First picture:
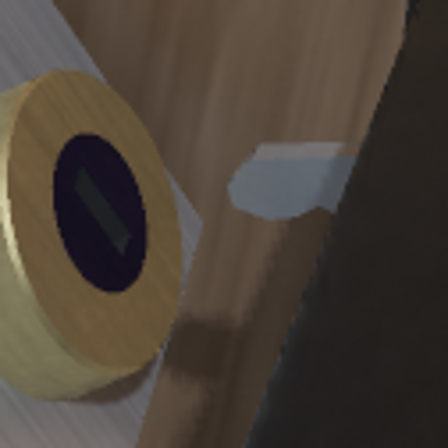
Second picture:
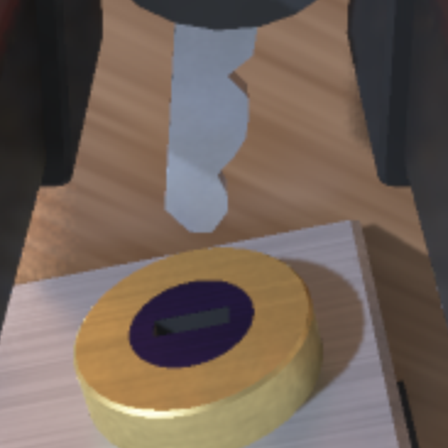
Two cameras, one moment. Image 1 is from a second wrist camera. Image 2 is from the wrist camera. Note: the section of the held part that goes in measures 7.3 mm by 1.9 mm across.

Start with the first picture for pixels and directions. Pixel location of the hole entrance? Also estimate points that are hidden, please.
(101, 210)

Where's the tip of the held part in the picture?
(234, 188)

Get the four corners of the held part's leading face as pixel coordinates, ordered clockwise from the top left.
(235, 170), (241, 191), (233, 207), (226, 186)

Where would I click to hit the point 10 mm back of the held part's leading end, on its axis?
(342, 186)

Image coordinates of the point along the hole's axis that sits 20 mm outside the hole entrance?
(302, 118)

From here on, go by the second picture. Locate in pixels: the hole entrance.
(191, 322)

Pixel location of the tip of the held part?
(200, 225)

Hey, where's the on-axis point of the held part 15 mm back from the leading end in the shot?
(209, 111)

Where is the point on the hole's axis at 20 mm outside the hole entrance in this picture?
(144, 159)

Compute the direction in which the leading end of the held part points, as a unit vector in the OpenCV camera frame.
[-0.07, 0.82, 0.57]

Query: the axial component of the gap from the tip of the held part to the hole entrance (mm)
11.1

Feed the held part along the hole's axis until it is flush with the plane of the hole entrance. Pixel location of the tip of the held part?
(224, 313)

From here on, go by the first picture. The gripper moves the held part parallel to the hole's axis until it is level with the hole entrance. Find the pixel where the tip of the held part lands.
(124, 238)

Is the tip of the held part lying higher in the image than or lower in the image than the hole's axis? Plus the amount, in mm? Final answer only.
2.9 mm lower

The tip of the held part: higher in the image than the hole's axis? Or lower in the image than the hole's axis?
Lower

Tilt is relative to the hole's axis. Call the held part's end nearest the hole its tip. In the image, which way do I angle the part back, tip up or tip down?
Tip down

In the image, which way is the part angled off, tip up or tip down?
Tip up

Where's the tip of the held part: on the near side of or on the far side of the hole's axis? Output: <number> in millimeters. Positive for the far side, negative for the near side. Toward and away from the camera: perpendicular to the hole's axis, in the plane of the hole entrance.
2.1

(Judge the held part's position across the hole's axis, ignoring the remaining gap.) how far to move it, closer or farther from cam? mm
closer, 2.1 mm

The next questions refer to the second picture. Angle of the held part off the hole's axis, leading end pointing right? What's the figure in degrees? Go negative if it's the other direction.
-13
